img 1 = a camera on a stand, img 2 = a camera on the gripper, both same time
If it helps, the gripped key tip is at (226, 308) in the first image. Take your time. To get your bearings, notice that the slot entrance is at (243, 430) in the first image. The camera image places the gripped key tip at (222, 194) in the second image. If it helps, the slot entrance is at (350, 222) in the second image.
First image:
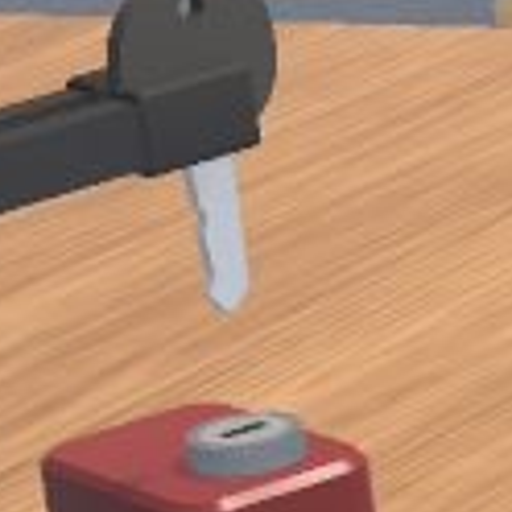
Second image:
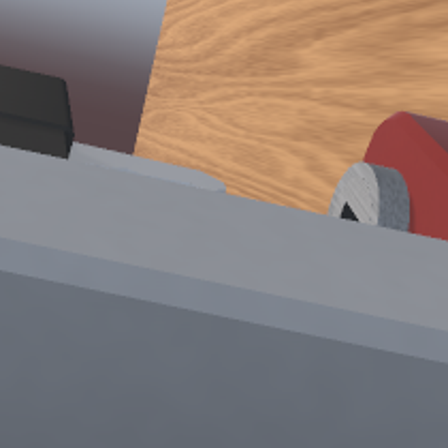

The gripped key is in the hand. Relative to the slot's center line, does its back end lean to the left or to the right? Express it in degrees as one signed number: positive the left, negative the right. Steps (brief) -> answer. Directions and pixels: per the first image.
Tip at (226, 308)
30 mm back along its center line: (198, 103)
If it were straight, that would be at (197, 103)
The difference has a component of 0.9 px to the right
At about 7.14 px/mm, that's 0.9 / 7.14 = 0.1 mm
Its back end leans asin(0.1 / 30) = 0° that way
So: 0
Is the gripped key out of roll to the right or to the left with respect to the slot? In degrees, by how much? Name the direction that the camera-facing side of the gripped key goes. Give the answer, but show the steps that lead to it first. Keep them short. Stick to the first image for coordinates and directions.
Across its tip, its midline runs from (220, 309) to (232, 306)
Matched to the slot, that would run from (220, 309) to (232, 306)
So it's rolled about 0°
So: 0°
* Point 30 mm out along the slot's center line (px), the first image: (215, 228)
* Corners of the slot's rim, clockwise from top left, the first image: (216, 434), (259, 421), (271, 425), (228, 438)
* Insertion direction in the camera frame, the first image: [0.13, 0.94, 0.31]
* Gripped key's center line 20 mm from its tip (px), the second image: (81, 162)
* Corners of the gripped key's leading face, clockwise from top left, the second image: (223, 182), (226, 189), (220, 206), (218, 199)
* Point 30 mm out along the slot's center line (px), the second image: (139, 175)
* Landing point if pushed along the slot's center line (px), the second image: (349, 222)
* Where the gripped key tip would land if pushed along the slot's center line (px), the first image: (243, 429)
